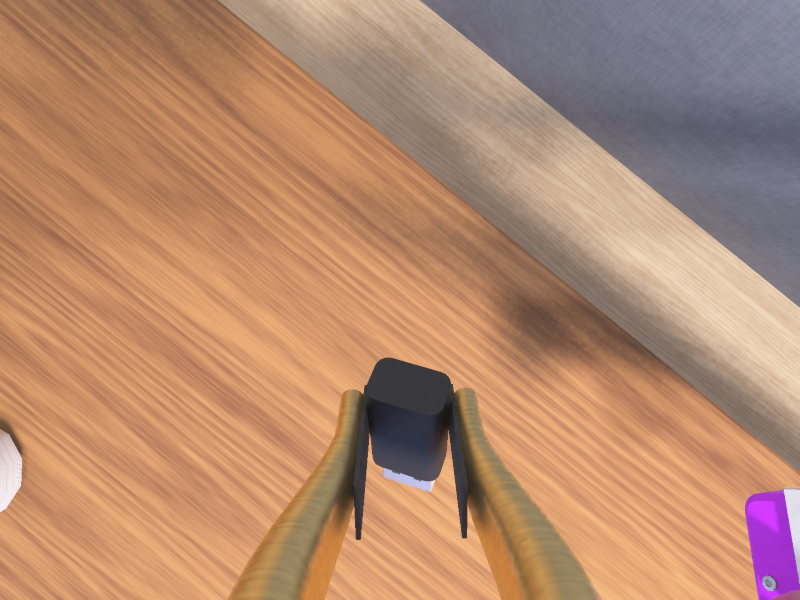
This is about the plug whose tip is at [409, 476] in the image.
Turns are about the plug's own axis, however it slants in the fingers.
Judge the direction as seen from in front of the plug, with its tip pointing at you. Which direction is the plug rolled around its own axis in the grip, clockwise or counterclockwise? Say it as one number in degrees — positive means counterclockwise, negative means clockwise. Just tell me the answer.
20
